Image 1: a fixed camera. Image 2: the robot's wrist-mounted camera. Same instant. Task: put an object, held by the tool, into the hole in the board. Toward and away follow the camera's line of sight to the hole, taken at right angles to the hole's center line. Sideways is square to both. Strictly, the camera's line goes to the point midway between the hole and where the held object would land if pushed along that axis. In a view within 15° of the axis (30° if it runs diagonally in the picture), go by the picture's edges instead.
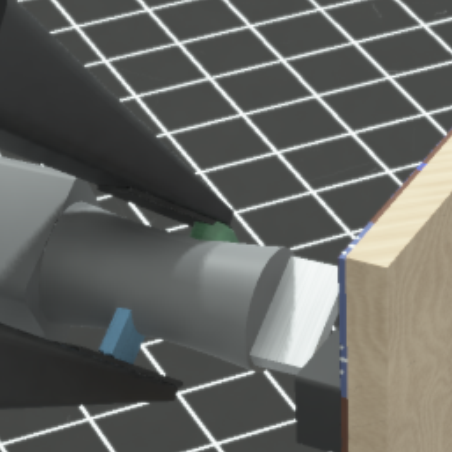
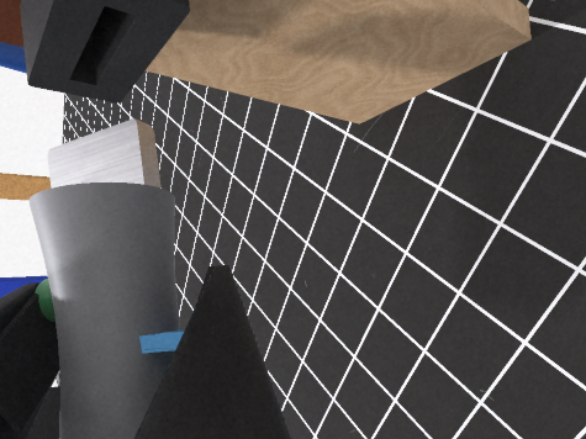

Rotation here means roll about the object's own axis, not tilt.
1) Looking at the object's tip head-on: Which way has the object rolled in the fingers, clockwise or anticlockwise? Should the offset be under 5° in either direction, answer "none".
Clockwise

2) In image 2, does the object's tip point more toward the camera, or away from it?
Away

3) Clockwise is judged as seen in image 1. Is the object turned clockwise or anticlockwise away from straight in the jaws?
Clockwise
